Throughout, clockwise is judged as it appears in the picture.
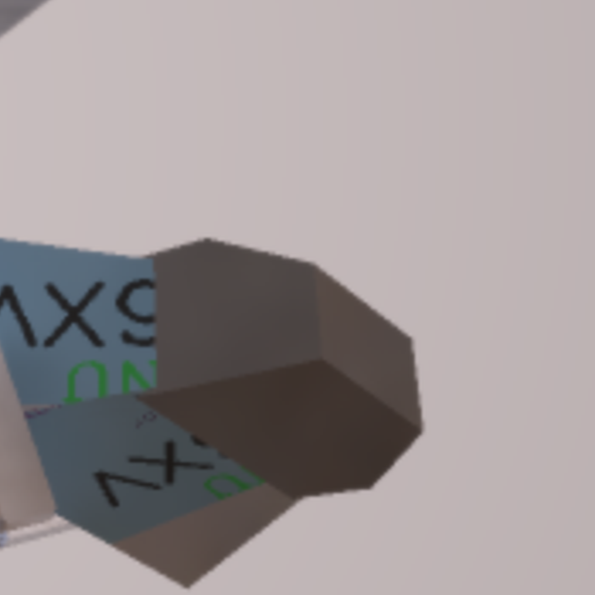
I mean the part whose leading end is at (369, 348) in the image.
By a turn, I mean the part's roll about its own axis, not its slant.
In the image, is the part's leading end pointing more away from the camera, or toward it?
Toward
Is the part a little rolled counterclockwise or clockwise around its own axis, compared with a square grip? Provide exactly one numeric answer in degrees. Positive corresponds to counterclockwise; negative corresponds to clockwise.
-29
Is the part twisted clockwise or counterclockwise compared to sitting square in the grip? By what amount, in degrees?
Clockwise, 29°
